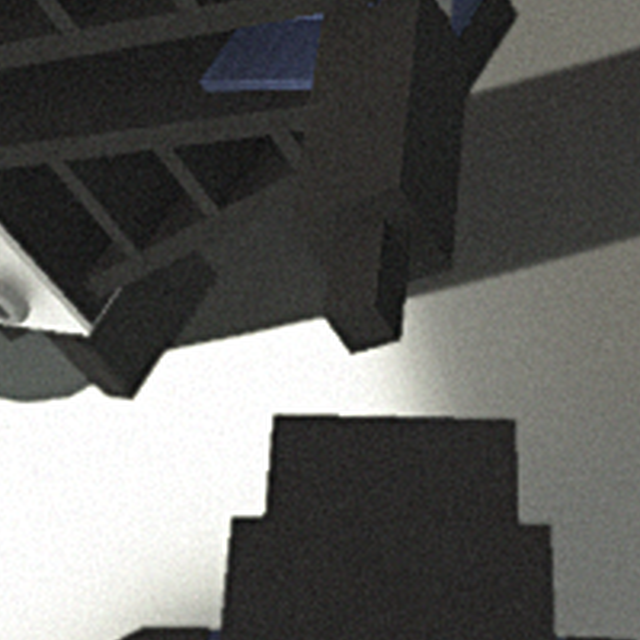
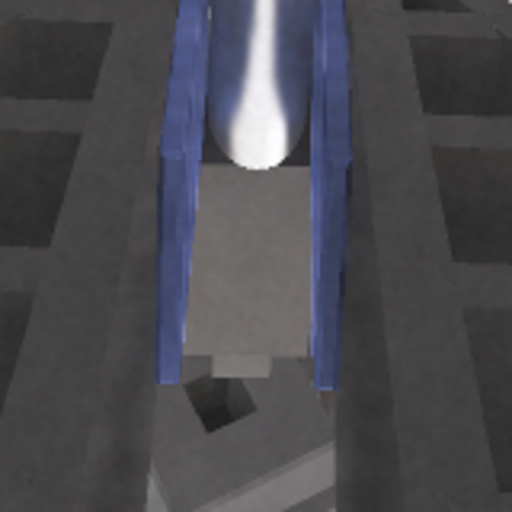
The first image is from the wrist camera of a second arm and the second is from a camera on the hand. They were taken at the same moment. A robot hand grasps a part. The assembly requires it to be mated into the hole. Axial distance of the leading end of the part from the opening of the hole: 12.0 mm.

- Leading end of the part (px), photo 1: [362, 331]
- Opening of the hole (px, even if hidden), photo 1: [392, 485]
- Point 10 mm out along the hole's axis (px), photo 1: [395, 352]
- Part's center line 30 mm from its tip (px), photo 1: [398, 22]
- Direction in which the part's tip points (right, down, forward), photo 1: [-0.07, 0.79, -0.61]
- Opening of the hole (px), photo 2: [220, 397]
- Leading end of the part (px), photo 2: [241, 352]
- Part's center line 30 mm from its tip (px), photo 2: [257, 86]
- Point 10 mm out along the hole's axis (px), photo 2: [230, 335]
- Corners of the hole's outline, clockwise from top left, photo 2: [182, 385], [232, 361], [258, 410], [207, 434]
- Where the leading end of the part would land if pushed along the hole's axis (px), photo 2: [227, 426]
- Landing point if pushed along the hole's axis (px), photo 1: [355, 489]

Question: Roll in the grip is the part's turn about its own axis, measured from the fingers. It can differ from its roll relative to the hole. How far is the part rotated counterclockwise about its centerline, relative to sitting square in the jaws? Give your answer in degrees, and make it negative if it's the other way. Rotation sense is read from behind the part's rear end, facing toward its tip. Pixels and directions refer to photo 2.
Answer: +1.7

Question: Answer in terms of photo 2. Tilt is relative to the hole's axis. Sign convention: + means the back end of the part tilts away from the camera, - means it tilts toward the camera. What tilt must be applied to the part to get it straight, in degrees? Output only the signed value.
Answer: -1.6

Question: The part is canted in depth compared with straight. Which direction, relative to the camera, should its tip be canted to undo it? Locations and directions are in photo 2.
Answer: Away from the camera

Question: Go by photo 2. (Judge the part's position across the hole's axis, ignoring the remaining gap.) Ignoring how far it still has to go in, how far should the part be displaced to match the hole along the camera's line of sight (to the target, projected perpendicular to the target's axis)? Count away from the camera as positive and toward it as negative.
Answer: +1.9 mm

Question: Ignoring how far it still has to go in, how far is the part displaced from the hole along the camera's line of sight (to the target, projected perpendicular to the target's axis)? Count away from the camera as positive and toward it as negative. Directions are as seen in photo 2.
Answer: -1.9 mm

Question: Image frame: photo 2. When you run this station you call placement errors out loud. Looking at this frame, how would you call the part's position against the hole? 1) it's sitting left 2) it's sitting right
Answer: 2

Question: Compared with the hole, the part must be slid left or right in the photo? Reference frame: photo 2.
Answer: Left

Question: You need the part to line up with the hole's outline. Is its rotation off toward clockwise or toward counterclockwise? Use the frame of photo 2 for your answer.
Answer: It's off toward clockwise.

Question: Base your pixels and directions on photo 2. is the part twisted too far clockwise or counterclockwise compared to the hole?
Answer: clockwise

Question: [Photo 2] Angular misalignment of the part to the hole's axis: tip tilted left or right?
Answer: Right

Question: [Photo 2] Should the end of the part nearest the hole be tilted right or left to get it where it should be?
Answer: left

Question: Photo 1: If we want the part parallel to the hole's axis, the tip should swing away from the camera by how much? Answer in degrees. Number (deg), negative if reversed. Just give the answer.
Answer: +1.5

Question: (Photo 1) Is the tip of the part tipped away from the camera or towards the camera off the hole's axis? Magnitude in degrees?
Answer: Towards, 1.5°
